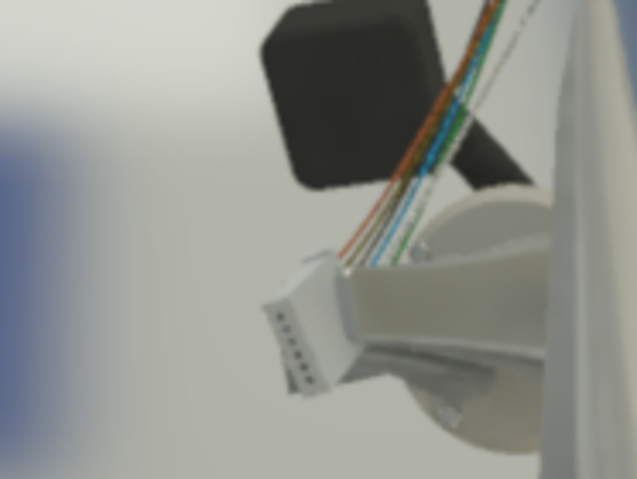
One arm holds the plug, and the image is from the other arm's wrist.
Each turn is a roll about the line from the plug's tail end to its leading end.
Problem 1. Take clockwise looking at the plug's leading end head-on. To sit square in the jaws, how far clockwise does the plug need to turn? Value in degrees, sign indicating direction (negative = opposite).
5.9
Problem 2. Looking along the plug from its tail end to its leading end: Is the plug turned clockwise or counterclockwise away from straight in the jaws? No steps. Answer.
Clockwise
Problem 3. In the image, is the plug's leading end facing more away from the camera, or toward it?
Toward
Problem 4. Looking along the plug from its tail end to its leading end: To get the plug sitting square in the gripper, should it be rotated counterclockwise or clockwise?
Counterclockwise
